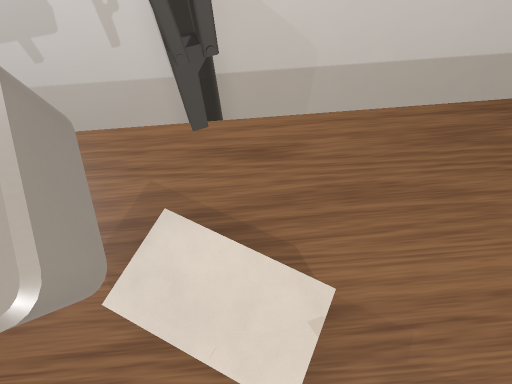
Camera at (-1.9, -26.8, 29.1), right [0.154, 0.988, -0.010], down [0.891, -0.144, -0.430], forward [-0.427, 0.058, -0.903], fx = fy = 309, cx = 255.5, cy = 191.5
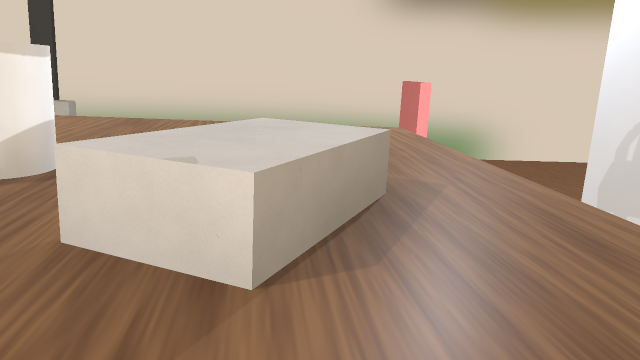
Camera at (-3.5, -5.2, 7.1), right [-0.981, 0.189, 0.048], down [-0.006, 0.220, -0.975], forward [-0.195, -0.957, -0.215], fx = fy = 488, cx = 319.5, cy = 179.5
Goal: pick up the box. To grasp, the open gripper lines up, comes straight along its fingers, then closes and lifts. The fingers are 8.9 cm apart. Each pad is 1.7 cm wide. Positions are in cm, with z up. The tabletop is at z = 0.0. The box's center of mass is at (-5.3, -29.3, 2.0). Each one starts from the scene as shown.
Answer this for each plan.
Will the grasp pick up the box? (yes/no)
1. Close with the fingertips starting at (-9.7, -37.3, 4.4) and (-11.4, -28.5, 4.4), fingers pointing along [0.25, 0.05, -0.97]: no
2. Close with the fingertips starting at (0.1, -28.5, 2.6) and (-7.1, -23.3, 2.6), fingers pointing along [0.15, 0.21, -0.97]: no
